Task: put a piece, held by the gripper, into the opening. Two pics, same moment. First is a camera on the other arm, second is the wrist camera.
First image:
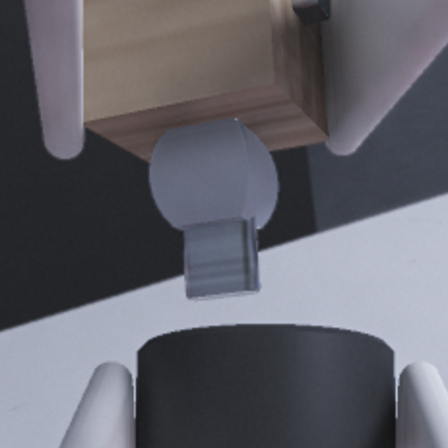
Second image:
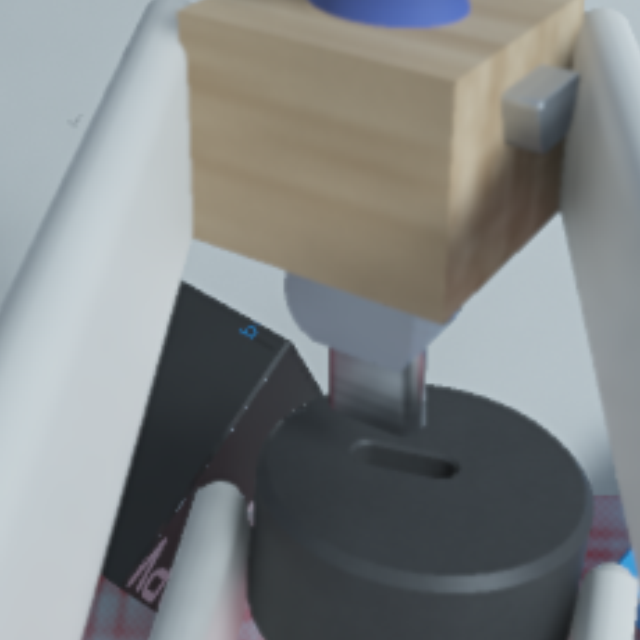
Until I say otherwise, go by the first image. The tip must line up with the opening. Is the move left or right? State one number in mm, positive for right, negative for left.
3.4
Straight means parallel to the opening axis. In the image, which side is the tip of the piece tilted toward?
Right
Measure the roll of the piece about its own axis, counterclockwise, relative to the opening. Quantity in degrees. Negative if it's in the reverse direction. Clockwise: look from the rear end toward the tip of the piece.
-19.9
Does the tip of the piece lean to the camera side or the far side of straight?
It leans to the far side, by 4.4°.
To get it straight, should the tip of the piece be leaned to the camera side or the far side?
Lean it 4.4° to the camera side.
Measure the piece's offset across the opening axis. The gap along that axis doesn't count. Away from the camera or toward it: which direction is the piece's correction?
Away from the camera.
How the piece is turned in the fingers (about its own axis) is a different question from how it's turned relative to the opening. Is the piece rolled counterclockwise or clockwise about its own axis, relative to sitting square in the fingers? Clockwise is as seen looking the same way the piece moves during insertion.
Clockwise
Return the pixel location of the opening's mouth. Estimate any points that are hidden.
[247, 349]
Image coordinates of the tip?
[223, 296]
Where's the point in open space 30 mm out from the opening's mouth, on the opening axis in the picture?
[247, 142]
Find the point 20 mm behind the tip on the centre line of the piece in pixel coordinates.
[213, 151]
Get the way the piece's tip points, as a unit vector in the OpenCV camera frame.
[0.07, 1.00, 0.00]
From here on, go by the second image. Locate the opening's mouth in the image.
[404, 458]
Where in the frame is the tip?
[375, 415]
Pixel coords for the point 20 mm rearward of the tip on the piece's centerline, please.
[380, 245]
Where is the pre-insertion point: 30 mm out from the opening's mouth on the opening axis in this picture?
[439, 202]
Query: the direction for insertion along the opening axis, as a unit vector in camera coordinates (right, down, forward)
[-0.11, 0.92, 0.37]
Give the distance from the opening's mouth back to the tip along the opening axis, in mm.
6.9
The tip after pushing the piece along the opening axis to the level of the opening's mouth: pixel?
[368, 471]
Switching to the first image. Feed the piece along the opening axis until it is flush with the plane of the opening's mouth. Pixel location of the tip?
[223, 345]
